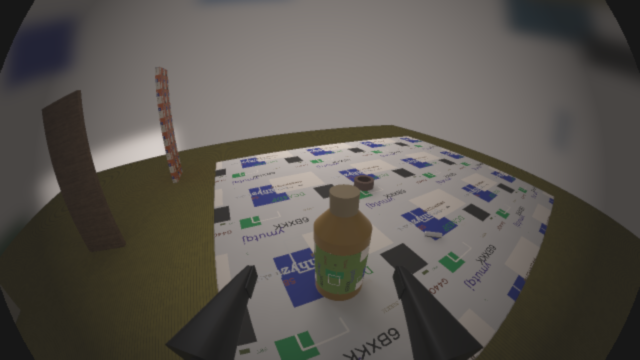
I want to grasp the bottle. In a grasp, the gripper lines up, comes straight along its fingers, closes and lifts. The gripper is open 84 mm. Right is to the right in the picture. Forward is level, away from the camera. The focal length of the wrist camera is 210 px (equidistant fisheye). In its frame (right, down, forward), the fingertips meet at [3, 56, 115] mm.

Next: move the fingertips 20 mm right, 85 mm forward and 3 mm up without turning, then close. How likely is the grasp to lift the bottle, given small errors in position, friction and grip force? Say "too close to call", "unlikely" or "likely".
likely

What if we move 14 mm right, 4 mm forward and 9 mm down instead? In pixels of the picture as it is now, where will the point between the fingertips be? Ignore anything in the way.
[347, 277]

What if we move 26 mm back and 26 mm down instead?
[325, 331]

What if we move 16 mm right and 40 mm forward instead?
[346, 232]

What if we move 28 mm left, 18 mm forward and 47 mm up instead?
[273, 190]
